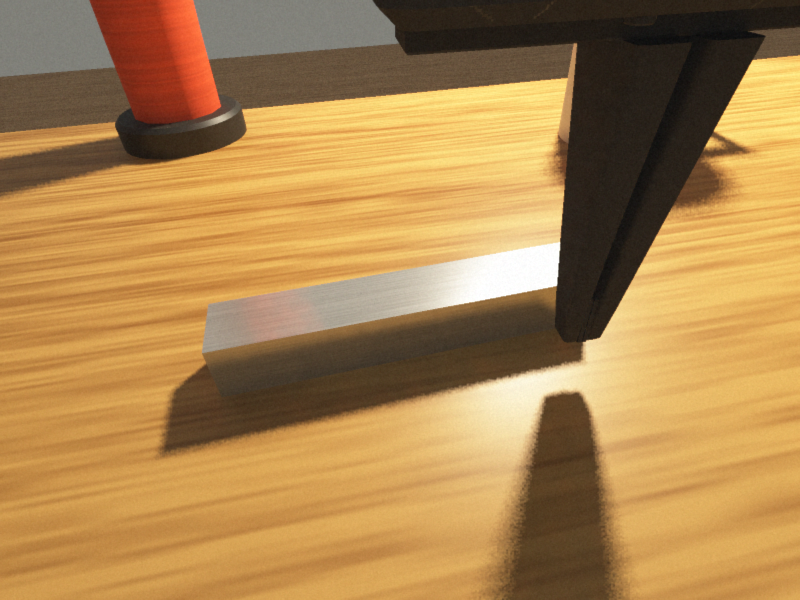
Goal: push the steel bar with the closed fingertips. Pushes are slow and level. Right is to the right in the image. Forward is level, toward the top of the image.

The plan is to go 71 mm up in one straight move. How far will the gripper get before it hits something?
All the way
